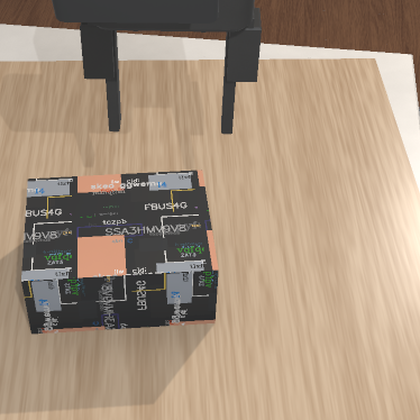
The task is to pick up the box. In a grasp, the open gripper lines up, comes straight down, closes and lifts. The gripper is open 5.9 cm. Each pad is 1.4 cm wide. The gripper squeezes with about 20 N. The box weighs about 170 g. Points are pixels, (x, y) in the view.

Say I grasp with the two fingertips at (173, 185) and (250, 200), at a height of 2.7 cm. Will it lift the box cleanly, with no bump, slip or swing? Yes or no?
No
